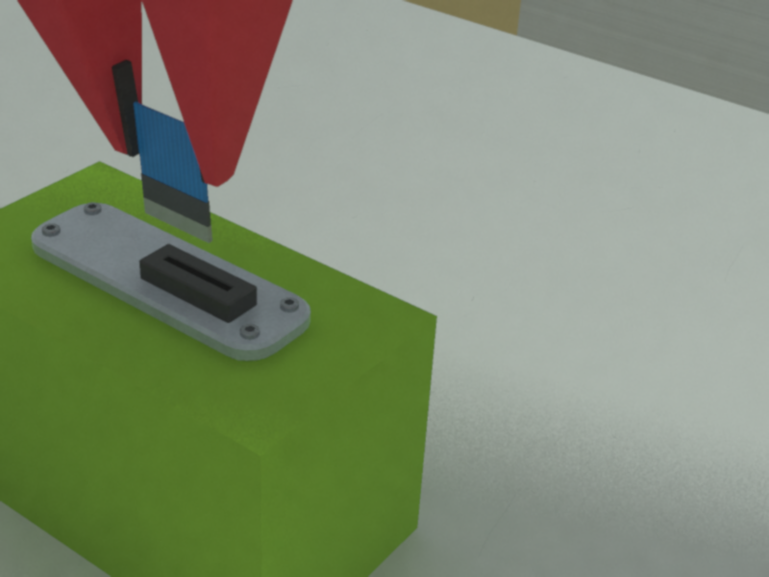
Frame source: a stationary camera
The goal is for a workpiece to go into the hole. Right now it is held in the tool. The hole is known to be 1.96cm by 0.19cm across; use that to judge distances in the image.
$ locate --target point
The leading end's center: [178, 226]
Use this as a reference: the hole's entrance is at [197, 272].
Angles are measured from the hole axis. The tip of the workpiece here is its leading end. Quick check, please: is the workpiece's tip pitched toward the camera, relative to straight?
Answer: No
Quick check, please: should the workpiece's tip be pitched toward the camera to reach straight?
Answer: Yes
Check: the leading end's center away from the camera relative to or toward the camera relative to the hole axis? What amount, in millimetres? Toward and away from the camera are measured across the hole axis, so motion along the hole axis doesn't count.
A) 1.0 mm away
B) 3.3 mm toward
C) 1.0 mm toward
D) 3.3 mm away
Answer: B
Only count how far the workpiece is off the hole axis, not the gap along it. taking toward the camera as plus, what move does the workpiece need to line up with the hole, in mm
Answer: -3.3 mm
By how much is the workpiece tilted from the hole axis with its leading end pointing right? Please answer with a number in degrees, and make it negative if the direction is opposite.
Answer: 2
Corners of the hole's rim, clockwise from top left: [162, 258], [168, 255], [232, 286], [227, 290]
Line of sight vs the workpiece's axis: 56°
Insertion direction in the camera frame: [-0.05, 0.82, 0.56]
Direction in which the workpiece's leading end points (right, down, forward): [-0.02, 0.80, 0.60]
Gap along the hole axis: 14.2 mm
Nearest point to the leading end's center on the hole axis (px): [194, 217]
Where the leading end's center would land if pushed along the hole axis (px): [181, 281]
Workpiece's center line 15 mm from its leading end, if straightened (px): [175, 164]
